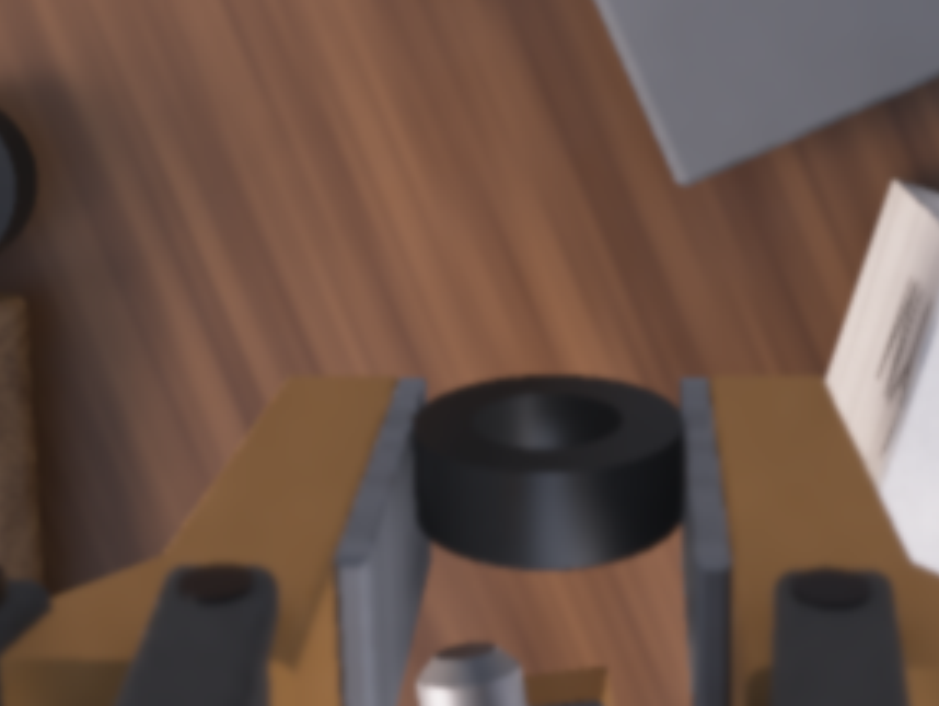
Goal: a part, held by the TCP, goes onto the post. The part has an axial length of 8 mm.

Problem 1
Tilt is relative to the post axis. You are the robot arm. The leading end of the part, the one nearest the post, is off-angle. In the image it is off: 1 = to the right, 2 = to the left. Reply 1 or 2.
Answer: 2

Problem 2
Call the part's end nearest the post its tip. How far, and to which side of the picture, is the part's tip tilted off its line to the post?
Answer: 6.5° to the left

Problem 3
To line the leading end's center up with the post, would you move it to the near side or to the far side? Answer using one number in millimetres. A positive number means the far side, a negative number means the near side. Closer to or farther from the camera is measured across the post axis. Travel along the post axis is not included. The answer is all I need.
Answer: 5

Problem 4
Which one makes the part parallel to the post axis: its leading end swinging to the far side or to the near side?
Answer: near side

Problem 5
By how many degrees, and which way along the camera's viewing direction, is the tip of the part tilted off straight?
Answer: 13.4° away from the camera
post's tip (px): (465, 651)
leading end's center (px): (549, 513)
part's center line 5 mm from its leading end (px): (548, 452)
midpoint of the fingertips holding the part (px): (554, 469)
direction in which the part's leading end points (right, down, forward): [0.03, 0.98, 0.19]

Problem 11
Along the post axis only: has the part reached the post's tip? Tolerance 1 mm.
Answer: no
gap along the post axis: 11 mm
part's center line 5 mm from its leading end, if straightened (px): (539, 449)
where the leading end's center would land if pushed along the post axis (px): (570, 652)
